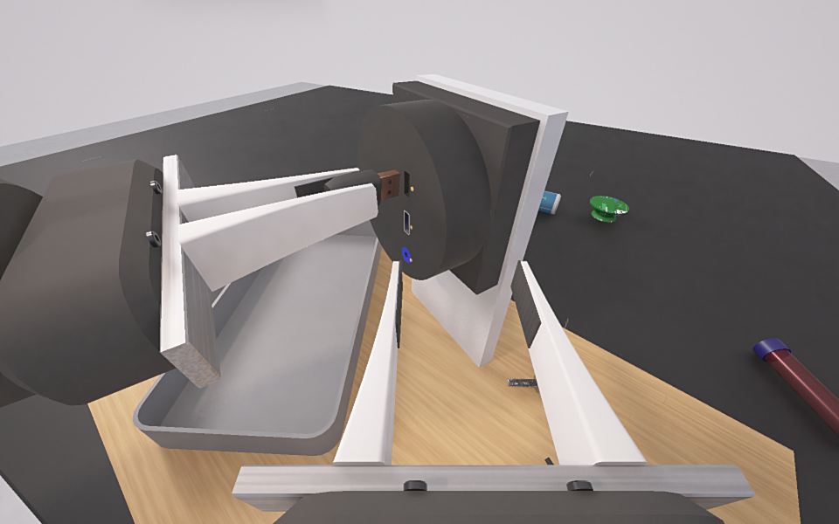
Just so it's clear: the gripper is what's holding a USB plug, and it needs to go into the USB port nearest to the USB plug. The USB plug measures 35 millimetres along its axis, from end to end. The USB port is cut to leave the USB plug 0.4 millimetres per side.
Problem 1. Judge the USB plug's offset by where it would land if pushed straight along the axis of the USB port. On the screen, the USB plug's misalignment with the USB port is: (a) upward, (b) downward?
(a) upward
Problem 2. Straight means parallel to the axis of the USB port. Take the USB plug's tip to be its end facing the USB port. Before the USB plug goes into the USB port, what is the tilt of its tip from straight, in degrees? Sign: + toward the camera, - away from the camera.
-5°
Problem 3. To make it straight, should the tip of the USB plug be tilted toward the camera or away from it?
The tip should be tilted 5° toward the camera.
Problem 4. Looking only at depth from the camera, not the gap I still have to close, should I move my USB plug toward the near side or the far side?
Toward the far side.
